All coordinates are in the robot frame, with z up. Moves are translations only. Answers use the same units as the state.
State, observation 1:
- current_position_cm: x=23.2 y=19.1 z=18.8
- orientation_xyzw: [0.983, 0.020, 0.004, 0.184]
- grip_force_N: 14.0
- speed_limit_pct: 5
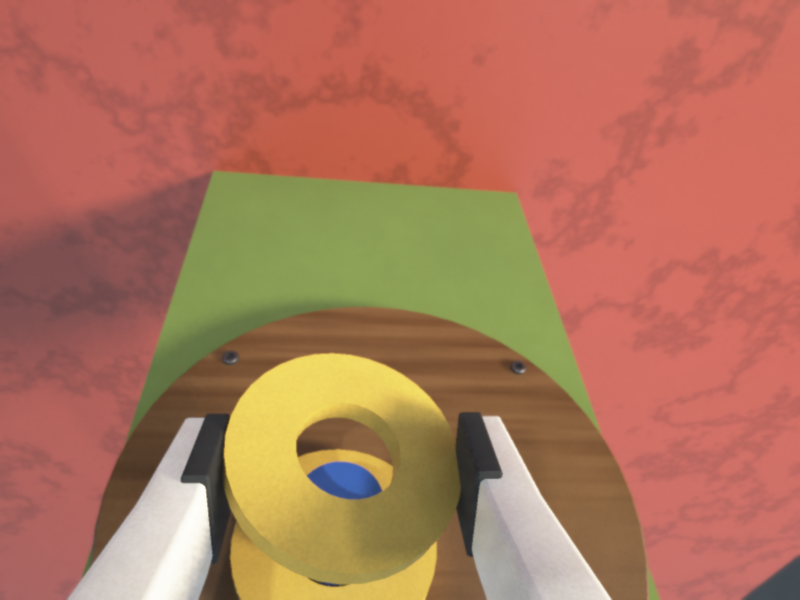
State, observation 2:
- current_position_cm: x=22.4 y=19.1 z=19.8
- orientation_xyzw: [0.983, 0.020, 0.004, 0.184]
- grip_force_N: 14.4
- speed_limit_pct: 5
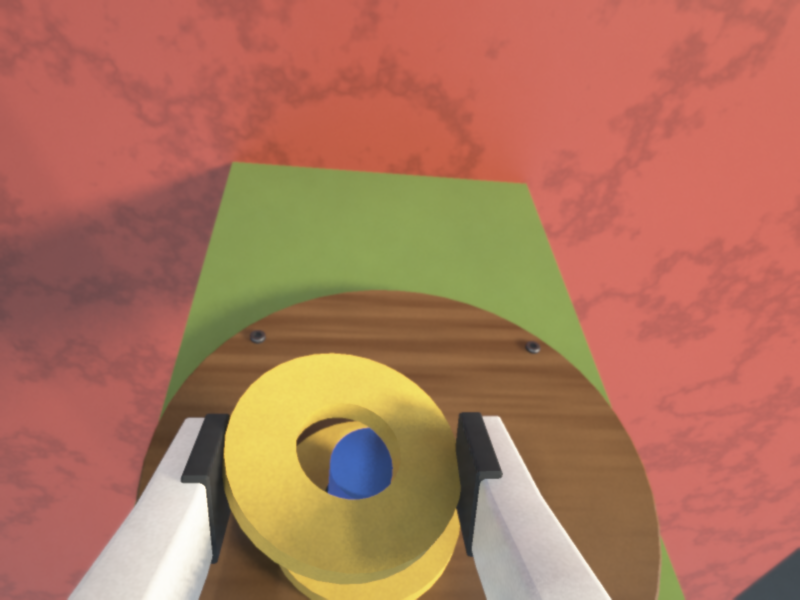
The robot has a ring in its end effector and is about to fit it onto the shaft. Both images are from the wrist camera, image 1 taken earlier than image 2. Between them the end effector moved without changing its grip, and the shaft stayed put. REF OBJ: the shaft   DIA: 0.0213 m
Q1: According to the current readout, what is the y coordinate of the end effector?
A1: 19.1 cm
